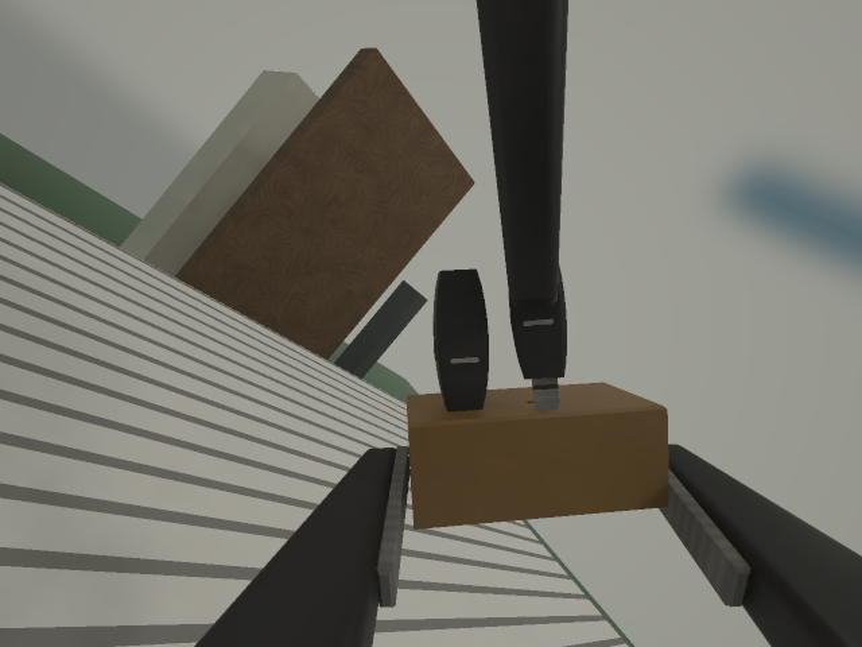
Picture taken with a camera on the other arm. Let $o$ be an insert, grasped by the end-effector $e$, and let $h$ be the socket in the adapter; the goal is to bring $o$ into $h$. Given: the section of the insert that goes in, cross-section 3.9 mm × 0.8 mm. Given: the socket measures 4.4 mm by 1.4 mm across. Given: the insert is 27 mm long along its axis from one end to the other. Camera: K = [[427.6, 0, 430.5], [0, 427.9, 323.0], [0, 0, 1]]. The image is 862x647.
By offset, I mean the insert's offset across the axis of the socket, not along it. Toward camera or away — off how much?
6 mm toward the camera.
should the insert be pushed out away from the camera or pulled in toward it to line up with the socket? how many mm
pushed out away from the camera, 6 mm
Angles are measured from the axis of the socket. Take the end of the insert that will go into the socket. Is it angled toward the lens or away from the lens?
Toward the lens
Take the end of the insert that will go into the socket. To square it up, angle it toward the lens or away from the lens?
Away from the lens
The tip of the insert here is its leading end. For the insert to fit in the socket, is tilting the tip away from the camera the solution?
Yes
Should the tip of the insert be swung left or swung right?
It should be swung left.
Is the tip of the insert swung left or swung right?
It's swung right.
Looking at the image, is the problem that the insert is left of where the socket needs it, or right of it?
It's right of it.
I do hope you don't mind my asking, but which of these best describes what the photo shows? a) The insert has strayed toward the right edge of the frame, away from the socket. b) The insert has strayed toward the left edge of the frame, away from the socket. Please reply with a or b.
a
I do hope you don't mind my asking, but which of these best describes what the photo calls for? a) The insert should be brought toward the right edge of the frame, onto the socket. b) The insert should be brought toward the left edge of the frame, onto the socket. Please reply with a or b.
b
